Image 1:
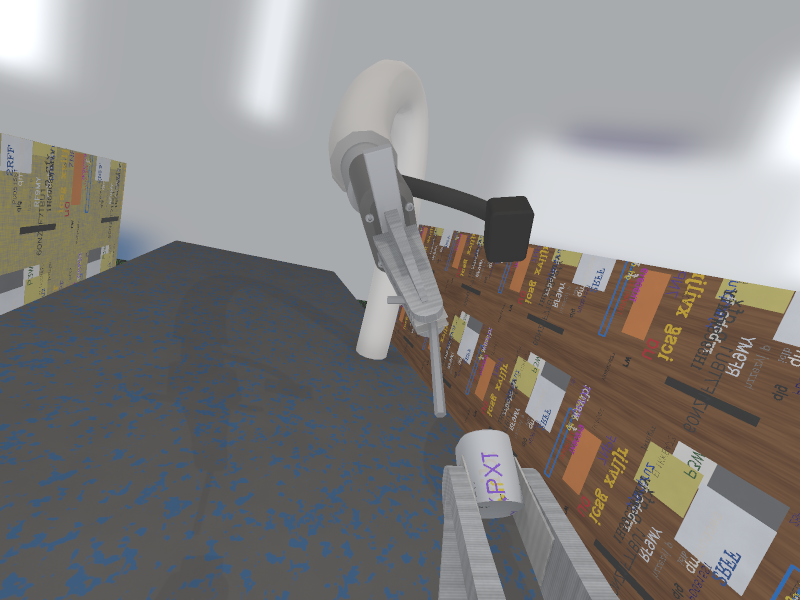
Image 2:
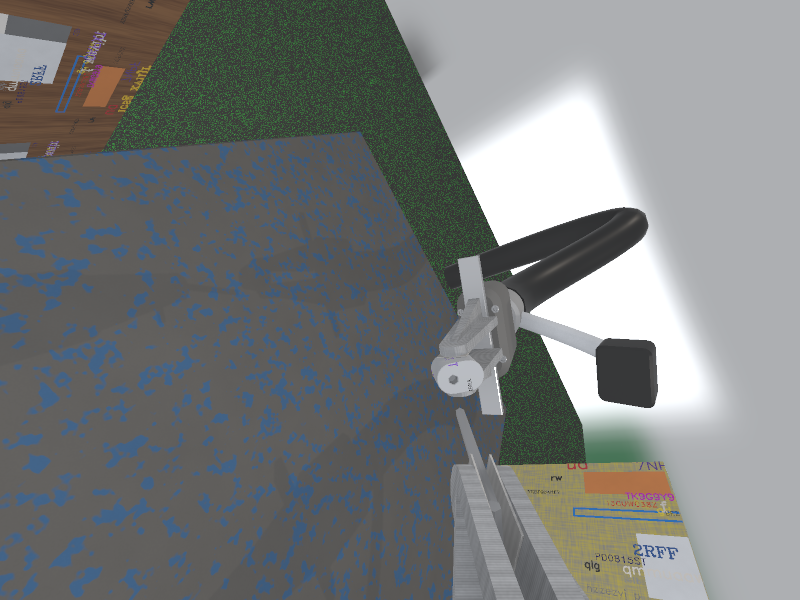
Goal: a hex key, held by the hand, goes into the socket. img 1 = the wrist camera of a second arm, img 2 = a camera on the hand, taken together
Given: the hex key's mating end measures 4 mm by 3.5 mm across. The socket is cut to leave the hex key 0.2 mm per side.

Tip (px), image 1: (440, 415)
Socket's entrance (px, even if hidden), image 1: (476, 447)
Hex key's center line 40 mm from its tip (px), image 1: (433, 329)
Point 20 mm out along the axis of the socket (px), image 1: (467, 388)
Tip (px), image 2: (459, 412)
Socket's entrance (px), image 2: (453, 380)
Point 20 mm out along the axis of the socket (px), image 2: (465, 396)
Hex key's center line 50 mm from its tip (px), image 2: (485, 488)
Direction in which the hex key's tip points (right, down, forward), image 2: [0.05, -0.05, 1.00]
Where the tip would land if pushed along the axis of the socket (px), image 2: (454, 402)
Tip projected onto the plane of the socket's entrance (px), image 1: (443, 447)

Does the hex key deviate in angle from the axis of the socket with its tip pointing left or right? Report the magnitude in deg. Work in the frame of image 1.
0 degrees

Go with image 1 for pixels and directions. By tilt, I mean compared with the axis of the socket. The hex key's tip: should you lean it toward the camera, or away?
away

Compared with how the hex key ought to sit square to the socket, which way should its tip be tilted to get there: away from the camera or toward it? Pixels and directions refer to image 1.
Away from the camera

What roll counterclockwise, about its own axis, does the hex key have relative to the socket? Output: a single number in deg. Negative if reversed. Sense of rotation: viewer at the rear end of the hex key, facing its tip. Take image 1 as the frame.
-5

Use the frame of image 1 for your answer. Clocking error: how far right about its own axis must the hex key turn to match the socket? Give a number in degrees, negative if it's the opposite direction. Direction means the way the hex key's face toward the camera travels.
+5
